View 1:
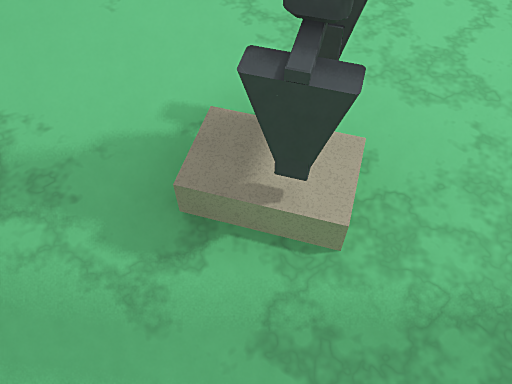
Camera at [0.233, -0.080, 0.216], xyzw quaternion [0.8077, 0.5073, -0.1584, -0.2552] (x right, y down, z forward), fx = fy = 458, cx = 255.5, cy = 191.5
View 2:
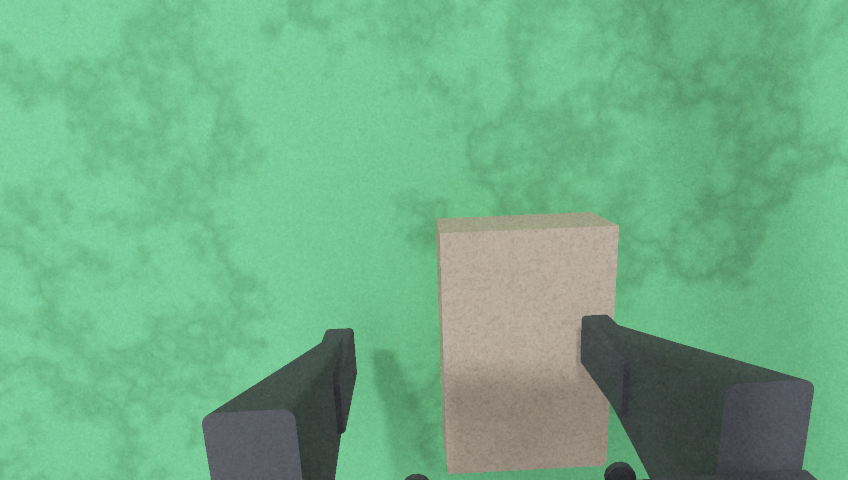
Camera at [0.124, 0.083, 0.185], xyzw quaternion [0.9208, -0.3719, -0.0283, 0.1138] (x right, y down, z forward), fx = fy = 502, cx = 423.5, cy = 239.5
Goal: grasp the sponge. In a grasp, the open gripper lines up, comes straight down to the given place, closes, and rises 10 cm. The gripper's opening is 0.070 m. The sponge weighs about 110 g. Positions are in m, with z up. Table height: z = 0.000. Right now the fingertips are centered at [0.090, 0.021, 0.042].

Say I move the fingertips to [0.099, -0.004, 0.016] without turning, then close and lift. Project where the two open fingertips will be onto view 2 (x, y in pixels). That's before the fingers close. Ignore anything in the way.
[428, 348] and [618, 338]

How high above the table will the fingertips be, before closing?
0.016 m

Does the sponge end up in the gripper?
Yes.

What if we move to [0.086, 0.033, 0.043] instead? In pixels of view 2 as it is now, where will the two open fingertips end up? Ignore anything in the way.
[315, 335] and [544, 322]

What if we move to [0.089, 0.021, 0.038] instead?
[352, 350] and [572, 338]

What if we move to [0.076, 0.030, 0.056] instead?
[291, 385] and [537, 371]
